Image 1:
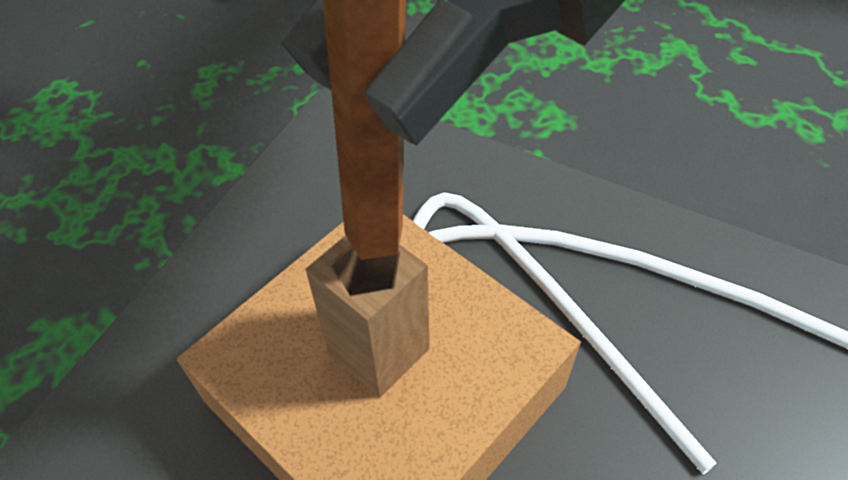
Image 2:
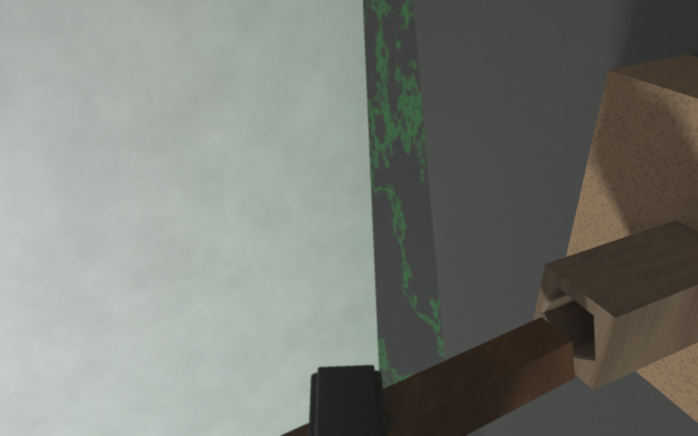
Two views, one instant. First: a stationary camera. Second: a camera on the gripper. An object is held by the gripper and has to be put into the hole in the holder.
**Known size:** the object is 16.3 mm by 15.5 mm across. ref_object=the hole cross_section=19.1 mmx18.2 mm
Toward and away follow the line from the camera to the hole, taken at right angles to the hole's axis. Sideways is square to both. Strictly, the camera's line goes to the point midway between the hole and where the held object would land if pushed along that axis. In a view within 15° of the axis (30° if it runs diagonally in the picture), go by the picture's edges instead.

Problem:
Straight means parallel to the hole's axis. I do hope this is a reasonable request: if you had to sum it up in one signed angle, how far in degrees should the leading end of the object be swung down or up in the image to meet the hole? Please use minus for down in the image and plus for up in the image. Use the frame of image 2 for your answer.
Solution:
-3°

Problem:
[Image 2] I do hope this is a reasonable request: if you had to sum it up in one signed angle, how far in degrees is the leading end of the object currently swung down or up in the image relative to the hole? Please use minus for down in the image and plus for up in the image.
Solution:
+3°

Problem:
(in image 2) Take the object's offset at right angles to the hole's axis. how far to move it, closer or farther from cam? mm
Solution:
farther, 2.6 mm

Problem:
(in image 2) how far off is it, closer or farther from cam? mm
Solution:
closer, 2.6 mm

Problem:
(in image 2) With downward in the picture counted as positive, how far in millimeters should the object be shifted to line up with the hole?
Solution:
-3.7 mm
